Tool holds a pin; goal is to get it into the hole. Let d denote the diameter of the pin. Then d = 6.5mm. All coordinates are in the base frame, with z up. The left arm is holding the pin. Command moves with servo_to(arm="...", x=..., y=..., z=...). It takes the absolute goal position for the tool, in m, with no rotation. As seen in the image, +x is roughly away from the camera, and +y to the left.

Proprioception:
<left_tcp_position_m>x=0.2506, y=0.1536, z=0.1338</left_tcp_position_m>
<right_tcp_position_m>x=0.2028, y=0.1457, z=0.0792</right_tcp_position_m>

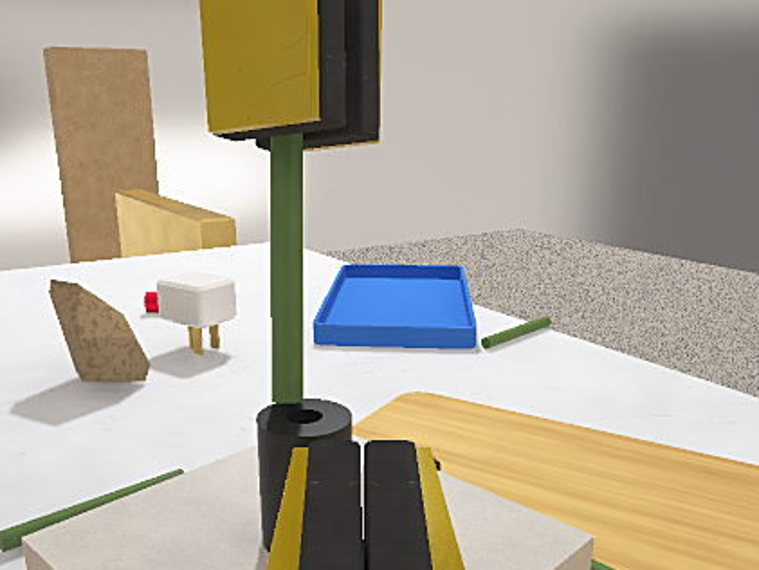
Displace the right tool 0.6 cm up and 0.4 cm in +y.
servo_to(arm="right", x=0.2028, y=0.1497, z=0.0852)
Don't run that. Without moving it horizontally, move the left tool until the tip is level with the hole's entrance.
servo_to(arm="left", x=0.2506, y=0.1536, z=0.1328)
